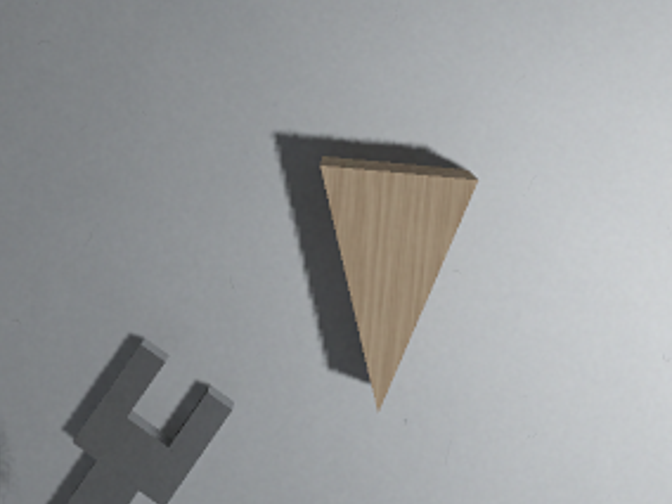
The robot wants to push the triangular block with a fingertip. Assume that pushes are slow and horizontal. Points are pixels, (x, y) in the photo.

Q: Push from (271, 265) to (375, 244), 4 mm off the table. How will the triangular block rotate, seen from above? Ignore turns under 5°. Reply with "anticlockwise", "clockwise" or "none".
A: none
